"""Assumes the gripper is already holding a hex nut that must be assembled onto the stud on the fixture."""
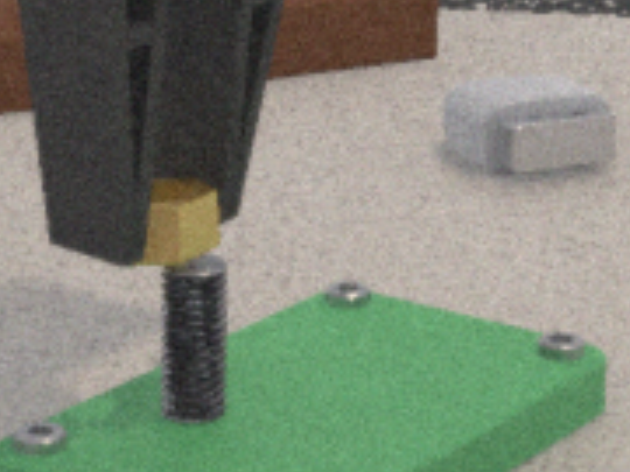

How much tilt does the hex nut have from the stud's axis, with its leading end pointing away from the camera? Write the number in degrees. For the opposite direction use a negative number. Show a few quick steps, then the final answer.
If it were straight, the hex nut would be seen about 72° from end-on
It's seen about 74° from end-on
Its top leans 74 - 72 = 2° away from the camera, so its leading end points towards the camera
=> -2
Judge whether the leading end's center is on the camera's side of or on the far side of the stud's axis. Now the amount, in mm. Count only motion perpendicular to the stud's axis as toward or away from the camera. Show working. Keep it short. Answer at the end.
Leading end at [158, 250], stud at [194, 262]
Gap along the axis ≈ 1.3 mm
Pushed straight on, it lands at [158, 260]
Its miss has a component of 1.9 px away from the camera
Scale that way ≈ 2.74 px/mm
Offset = 1.9 / 2.74 = 0.7 mm
=> 0.7 mm to the far side
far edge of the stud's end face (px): [194, 252]
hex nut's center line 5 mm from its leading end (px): [155, 208]
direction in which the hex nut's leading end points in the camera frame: [0.06, 1.00, 0.08]
